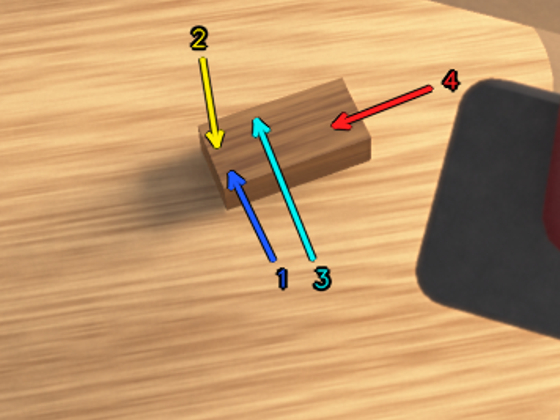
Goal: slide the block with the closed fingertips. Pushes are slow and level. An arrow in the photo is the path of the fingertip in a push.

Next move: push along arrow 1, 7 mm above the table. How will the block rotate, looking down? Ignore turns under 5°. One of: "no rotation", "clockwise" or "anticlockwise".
clockwise
